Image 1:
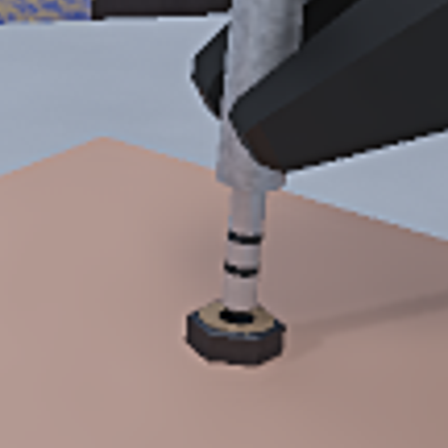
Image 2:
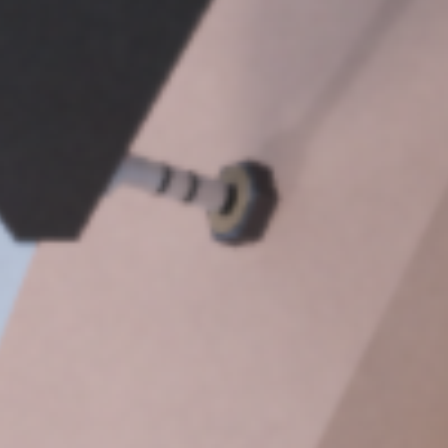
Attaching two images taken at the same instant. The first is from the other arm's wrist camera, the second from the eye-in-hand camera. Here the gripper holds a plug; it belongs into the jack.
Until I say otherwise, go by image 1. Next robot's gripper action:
It's lined up and straight, so push it straight in.
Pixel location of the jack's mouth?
(236, 317)
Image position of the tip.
(237, 308)
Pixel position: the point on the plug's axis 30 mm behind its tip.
(265, 26)
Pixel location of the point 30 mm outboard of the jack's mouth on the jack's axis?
(263, 36)
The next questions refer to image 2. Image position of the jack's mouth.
(227, 199)
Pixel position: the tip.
(220, 197)
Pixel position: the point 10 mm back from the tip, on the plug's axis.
(144, 174)
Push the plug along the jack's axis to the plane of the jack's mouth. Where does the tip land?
(228, 199)
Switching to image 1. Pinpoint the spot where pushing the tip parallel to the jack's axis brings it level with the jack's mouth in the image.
(237, 317)
